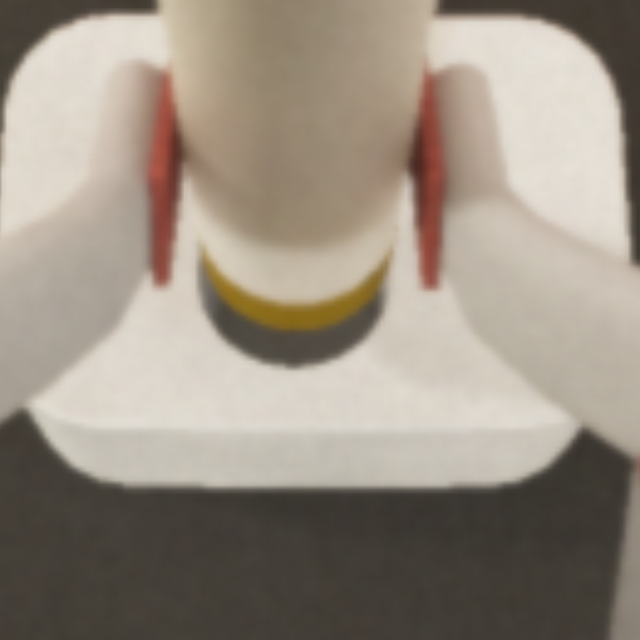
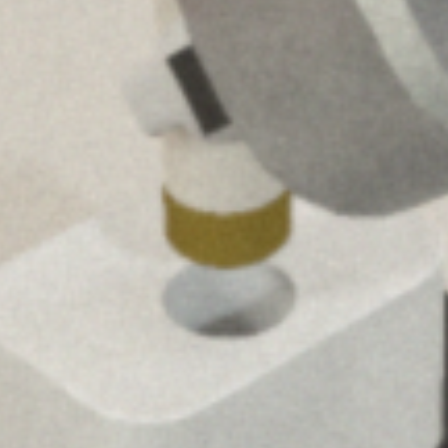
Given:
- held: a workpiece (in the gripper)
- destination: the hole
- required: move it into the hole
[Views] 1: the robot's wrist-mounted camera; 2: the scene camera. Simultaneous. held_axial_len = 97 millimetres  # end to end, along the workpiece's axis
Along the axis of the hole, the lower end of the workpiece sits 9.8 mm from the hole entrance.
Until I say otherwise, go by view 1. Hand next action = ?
It's lined up and straight, so push it straight in.
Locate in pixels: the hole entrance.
(294, 274)
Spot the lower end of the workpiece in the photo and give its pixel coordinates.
(297, 240)
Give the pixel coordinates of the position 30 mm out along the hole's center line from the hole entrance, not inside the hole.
(295, 163)
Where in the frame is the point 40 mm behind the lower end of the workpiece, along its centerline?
(297, 58)
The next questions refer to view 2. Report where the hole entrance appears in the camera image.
(229, 296)
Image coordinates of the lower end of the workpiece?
(228, 234)
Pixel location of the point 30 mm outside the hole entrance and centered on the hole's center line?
(224, 107)
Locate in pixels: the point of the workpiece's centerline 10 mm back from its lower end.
(226, 172)
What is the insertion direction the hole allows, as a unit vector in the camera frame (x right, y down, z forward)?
[0.00, 0.79, 0.61]
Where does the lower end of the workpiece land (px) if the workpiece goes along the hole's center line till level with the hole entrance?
(230, 295)
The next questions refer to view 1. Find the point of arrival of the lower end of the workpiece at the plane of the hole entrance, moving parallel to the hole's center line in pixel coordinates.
(297, 272)
